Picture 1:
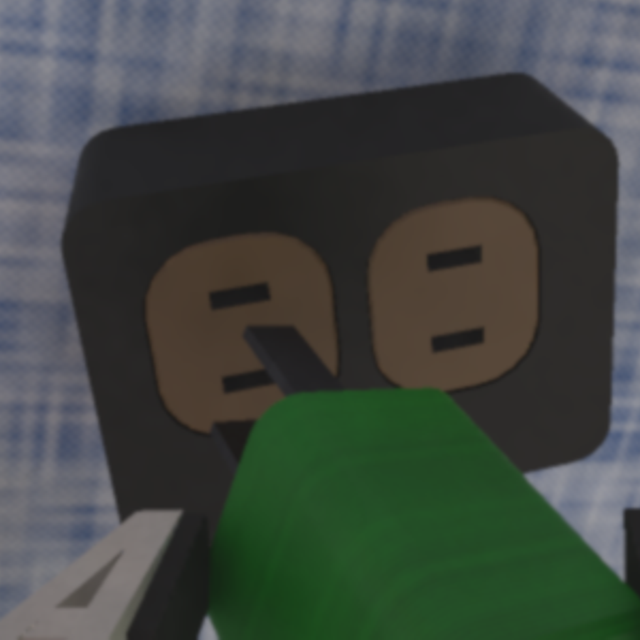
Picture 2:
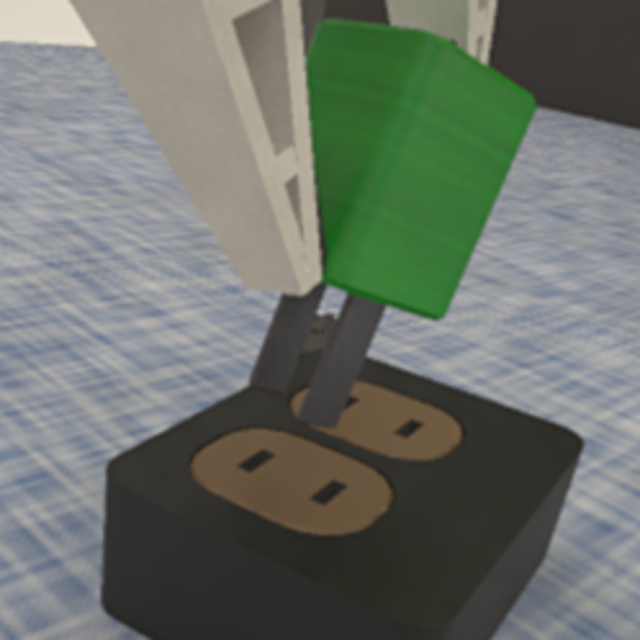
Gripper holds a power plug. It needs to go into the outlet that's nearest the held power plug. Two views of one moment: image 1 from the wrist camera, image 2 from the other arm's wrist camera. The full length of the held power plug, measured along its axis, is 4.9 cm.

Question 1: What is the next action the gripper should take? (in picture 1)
Tilt the power plug's rear end 17.8 degrees to the left and 5.5 degrees toward the viewer, pivoting on its leading end. Turn it 24.7 degrees anticlockwise, as seen from its rear end. Move the power plug 2.1 mm away from the viewer. Then guide it straight in.
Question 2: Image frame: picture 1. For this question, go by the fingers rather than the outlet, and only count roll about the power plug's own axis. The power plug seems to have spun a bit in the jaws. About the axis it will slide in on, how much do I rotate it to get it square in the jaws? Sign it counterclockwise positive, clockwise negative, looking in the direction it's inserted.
28.1°
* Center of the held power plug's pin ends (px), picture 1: (250, 377)
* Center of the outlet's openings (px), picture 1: (245, 338)
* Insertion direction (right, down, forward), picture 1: [-0.22, -0.33, 0.92]
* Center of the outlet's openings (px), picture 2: (292, 476)
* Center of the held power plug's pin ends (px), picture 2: (289, 406)
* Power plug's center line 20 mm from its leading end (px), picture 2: (343, 274)
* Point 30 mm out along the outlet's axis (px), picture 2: (323, 282)
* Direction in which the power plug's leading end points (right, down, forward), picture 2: [-0.36, 0.90, 0.26]
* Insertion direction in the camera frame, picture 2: [-0.12, 0.87, 0.49]
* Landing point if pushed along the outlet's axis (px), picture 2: (279, 471)
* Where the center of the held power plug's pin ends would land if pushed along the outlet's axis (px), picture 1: (242, 325)
